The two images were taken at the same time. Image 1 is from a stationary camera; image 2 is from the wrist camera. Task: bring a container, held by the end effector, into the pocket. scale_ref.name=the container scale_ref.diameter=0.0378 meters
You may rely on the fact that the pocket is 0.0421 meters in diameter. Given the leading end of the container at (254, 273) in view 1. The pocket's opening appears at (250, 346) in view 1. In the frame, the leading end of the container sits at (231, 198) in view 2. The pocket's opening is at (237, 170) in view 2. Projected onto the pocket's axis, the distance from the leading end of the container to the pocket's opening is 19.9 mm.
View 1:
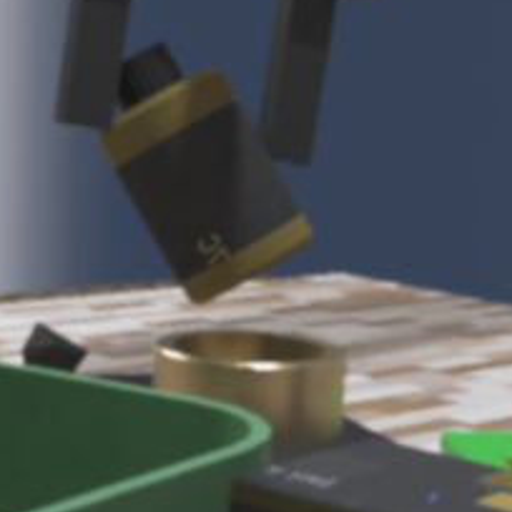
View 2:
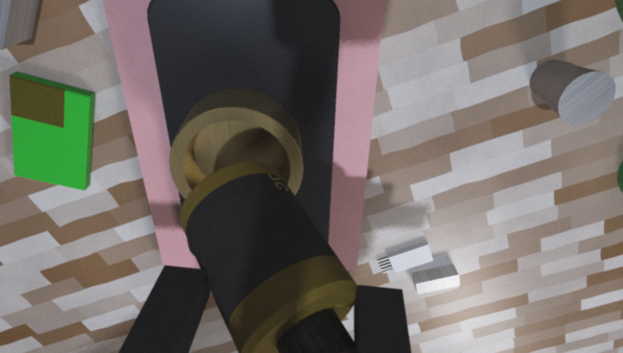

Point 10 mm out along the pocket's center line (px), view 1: (252, 310)
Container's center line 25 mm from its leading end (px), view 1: (208, 191)
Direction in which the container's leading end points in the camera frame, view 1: [0.49, 0.86, 0.13]
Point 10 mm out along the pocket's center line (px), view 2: (234, 183)
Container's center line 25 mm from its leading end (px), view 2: (262, 253)
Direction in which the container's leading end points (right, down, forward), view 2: [-0.51, -0.66, 0.55]
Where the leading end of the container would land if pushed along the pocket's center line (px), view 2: (237, 170)
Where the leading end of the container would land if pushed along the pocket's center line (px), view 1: (250, 346)

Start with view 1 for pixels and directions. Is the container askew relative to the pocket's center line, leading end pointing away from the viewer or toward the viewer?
Toward

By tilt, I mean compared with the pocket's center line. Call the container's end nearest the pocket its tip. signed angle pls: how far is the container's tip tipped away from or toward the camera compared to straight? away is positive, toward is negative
-4°

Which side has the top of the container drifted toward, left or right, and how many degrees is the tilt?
Left, 33°

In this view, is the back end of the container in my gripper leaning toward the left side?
Yes
